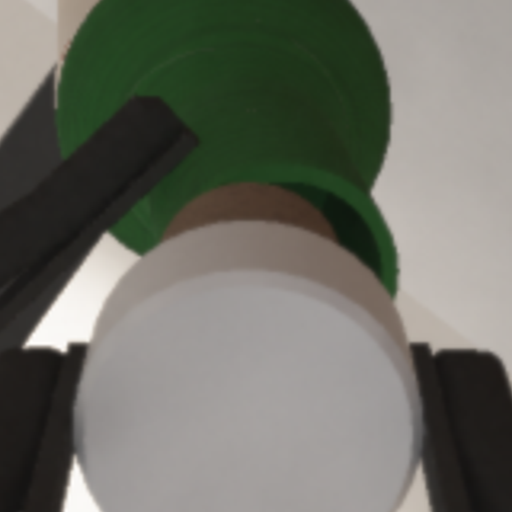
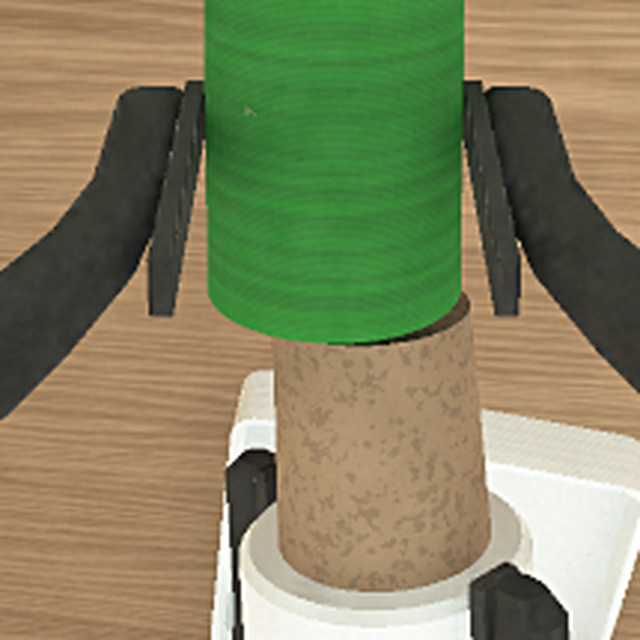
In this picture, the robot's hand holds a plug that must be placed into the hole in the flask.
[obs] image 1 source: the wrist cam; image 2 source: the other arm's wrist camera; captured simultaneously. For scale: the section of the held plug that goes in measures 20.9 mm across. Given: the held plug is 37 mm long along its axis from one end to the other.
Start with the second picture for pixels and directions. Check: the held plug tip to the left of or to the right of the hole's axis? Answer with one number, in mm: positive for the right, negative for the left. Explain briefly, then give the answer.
Tip at [371, 307], hole at [334, 283]
Gap along the axis ≈ 1.8 mm
Pushed straight in, it lands at [371, 290]
Its miss has a component of 37.1 px to the right
Scale that way ≈ 10.06 px/mm
Offset = 37.1 / 10.06 = 3.7 mm
Final answer: 3.7

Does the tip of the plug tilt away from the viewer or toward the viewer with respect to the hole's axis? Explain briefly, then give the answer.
Tip at [371, 307]
30 mm back along its center line: [388, 600]
If it were straight, that would be at [369, 584]
The difference has a component of 17.3 px toward the viewer
At about 6.31 px/mm, that's 17.3 / 6.31 = 2.7 mm
Its rear end leans asin(2.7 / 30) = 5° that way, so its tip points away from the viewer
Final answer: away

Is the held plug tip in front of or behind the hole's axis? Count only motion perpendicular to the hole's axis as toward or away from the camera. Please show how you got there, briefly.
The second picture: tip at [371, 307], hole at [334, 283]
The first picture: tip at [249, 271], hole at [281, 278]
Let g be the gap along the axis, d the offset away from the second picture's camera, and s the offset to the right in the second picture
s ≈ 3.7 mm
In the second picture it looks 2.3 mm out along the axis: 0.91 g - 0.42 d + 0.01 s = 2.3
In the first picture it looks -2.9 mm across the axis (right is positive): 0.91 d - 0.41 s = -2.9
Solving: g = 1.8 mm, d = -1.5 mm
Final answer: in front

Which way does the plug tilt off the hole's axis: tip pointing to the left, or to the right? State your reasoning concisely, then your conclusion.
Tip at [371, 307]
30 mm back along its center line: [388, 600]
If it were straight, that would be at [369, 584]
The difference has a component of 18.3 px to the right
At about 9.9 px/mm, that's 18.3 / 9.9 = 1.8 mm
Its rear end leans asin(1.8 / 30) = 3° that way, so its tip points to the left
Final answer: left
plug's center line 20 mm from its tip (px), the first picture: [248, 353]
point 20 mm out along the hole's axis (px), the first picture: [308, 357]
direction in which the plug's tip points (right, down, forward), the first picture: [0.00, -0.28, 0.96]
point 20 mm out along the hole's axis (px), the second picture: [334, 468]
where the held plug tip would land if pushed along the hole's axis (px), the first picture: [247, 265]

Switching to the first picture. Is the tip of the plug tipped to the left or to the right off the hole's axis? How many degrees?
6 deg right
